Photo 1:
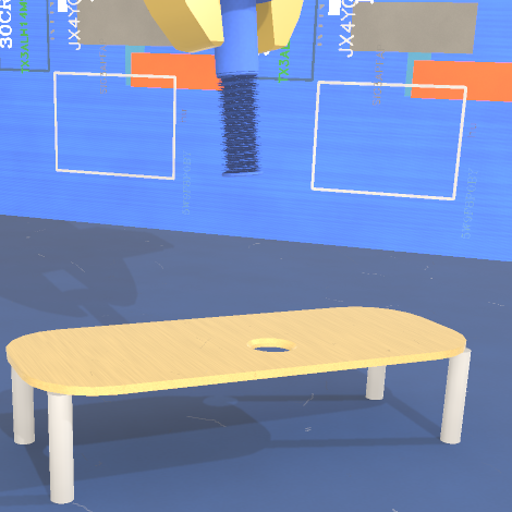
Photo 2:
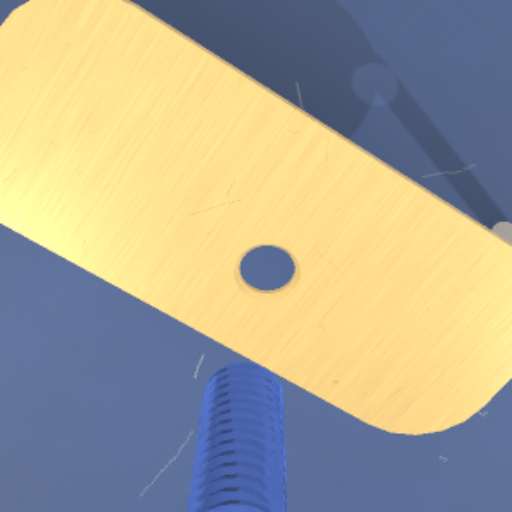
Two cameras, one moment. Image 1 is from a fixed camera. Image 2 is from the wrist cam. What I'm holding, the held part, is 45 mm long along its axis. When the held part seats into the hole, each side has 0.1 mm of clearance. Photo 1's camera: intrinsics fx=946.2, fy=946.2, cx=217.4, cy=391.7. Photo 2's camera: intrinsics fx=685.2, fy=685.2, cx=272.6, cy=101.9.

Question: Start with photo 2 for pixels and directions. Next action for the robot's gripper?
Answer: Swing the held part's rear end 6 degrees away from the camera, pivoting on its leading end. Shift the held part 3 mm right and 8 mm away from the camera. Then guide it straight in.
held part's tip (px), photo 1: (242, 175)
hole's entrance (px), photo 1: (271, 344)
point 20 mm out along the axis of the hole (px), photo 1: (276, 262)
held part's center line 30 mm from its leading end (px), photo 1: (235, 37)
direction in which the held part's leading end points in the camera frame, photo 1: [0.06, 0.96, 0.26]
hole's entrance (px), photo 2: (267, 272)
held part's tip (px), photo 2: (243, 394)
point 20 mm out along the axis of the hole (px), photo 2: (266, 346)
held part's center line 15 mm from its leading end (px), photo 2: (238, 489)
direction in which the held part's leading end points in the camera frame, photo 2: [-0.01, -0.23, 0.97]
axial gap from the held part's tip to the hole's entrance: 39 mm
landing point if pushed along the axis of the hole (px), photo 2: (252, 231)
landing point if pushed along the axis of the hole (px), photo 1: (236, 341)
